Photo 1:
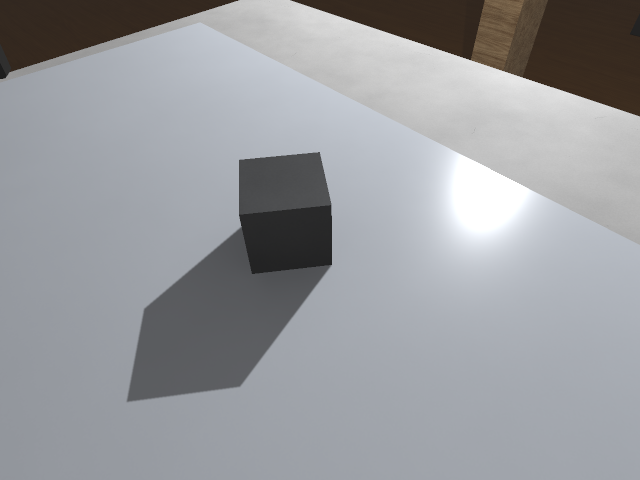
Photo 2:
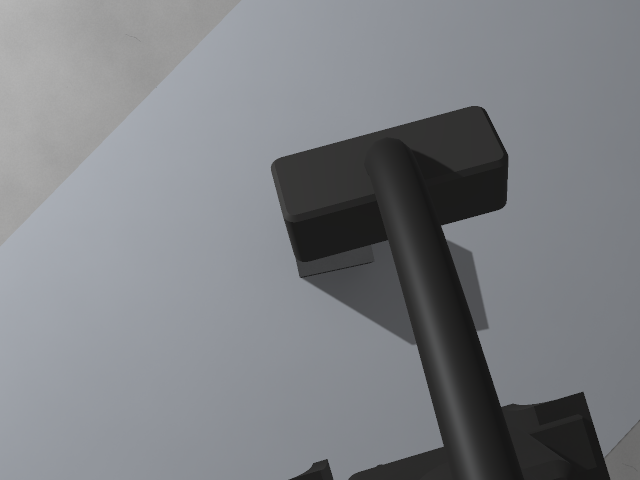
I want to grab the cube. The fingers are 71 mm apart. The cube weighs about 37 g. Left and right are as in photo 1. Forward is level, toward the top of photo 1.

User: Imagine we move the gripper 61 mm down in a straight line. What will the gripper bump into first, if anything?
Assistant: Nothing
